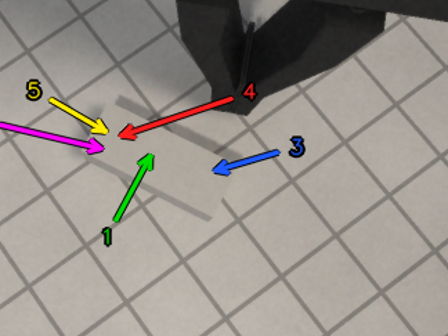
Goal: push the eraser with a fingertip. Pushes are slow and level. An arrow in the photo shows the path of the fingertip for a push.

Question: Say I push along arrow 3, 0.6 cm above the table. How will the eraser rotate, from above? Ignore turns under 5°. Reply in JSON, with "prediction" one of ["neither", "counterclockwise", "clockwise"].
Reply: {"prediction": "clockwise"}
